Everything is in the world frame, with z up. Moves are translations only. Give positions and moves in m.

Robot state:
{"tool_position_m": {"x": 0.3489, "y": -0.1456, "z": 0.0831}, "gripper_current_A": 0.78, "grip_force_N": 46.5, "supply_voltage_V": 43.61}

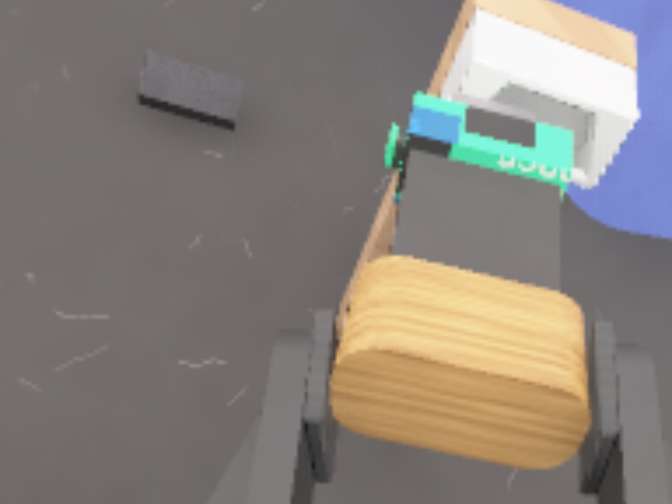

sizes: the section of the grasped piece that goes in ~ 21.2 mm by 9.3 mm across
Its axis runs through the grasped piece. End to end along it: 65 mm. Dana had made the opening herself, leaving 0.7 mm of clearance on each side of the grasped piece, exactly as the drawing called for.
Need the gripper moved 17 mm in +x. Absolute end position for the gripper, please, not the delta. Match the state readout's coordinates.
{"x": 0.3659, "y": -0.1456, "z": 0.0831}
